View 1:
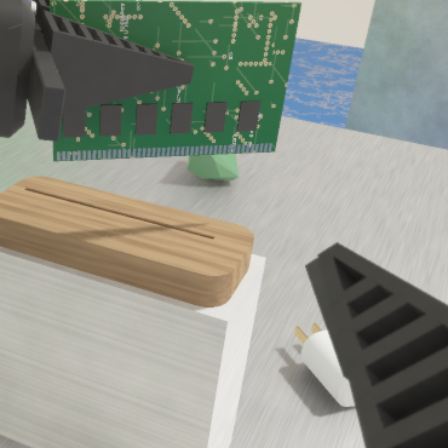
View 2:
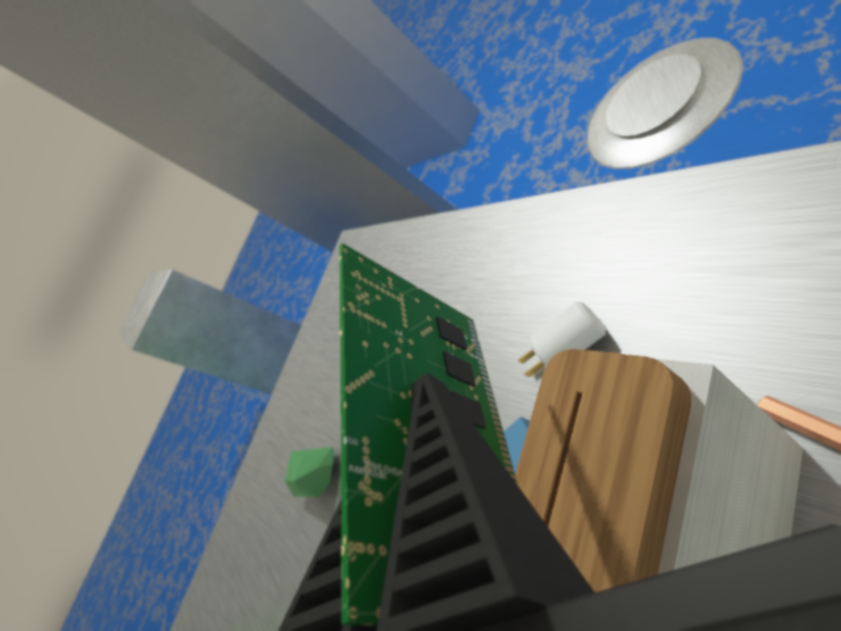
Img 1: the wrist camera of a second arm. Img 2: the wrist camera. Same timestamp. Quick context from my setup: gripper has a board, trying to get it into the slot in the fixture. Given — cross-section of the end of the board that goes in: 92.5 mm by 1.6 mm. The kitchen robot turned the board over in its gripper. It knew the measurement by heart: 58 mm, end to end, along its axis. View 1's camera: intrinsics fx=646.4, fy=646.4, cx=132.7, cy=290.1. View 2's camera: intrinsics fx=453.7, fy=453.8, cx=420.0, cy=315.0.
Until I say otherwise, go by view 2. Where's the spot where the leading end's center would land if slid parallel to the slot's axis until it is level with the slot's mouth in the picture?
(560, 459)

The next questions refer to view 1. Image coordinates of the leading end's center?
(167, 156)

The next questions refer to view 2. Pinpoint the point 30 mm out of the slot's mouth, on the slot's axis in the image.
(483, 518)

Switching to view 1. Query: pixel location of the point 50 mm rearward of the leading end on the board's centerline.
(178, 24)

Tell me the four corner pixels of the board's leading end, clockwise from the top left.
(59, 159), (268, 151), (269, 152), (59, 161)

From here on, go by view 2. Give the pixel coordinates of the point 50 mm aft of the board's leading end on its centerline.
(370, 387)

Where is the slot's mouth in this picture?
(543, 531)

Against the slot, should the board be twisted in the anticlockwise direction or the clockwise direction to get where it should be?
clockwise

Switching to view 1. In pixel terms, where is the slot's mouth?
(113, 211)

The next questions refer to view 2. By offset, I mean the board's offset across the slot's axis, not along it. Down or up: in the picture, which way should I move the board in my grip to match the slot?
down

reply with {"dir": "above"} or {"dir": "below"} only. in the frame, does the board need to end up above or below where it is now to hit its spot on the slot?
{"dir": "below"}

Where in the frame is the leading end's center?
(503, 438)

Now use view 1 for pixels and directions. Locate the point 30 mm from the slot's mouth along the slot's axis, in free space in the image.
(116, 146)

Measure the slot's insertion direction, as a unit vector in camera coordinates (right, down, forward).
[-0.05, 0.83, 0.56]

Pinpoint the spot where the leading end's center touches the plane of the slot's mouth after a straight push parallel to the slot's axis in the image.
(162, 223)
